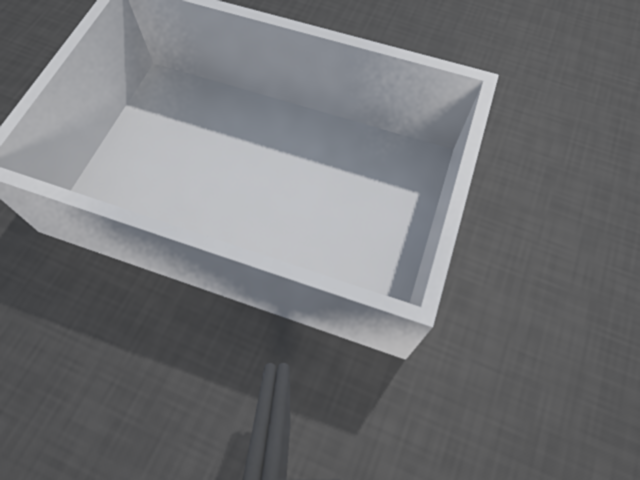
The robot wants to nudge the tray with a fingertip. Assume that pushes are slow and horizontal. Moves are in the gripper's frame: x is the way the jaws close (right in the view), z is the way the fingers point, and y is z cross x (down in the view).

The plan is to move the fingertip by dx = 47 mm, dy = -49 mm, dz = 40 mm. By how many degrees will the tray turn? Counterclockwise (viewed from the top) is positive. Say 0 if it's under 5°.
32

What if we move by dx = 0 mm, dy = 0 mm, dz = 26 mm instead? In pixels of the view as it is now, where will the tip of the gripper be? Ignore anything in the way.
(283, 352)
